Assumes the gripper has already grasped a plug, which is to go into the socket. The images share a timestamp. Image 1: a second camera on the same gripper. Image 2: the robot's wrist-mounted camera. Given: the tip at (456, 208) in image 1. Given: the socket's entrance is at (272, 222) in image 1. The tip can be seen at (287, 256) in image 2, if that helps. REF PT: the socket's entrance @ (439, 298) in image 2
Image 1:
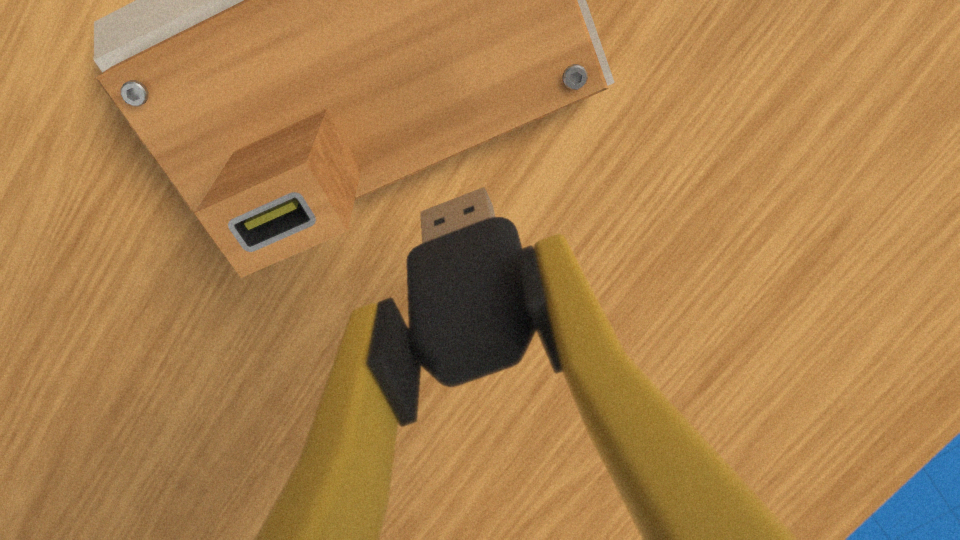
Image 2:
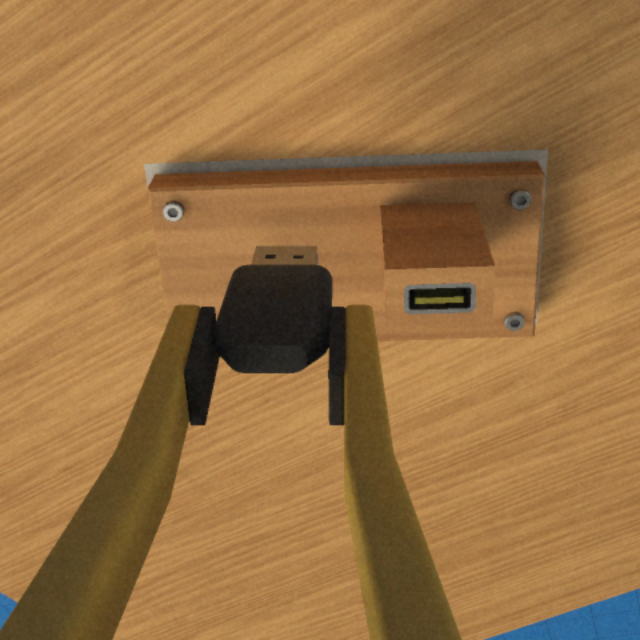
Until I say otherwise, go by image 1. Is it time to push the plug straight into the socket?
Not yet. Tilt the plug's rear end 4° to the left and 5° toward the viewer, pivoting on its tip. Turn it 2° anticlockwise, as seen from its rear end. Shift the plug 31 mm to the left and 9 mm away from the viewer. Then guide it straight in.

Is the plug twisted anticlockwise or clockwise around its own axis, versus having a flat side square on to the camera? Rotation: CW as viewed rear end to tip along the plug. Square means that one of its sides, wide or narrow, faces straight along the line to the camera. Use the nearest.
anticlockwise
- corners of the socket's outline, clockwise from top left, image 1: (232, 224), (296, 196), (311, 220), (248, 247)
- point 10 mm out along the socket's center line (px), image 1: (260, 250)
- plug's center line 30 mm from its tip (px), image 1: (472, 319)
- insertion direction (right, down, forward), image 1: [-0.06, -0.50, 0.86]
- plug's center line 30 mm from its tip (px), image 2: (273, 329)
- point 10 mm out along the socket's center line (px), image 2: (445, 327)
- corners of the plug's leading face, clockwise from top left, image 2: (255, 245), (317, 245), (317, 266), (256, 266)
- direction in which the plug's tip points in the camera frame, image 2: [0.00, -0.30, 0.95]
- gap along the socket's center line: 0 mm
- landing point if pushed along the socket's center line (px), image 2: (287, 255)
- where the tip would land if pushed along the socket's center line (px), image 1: (456, 207)
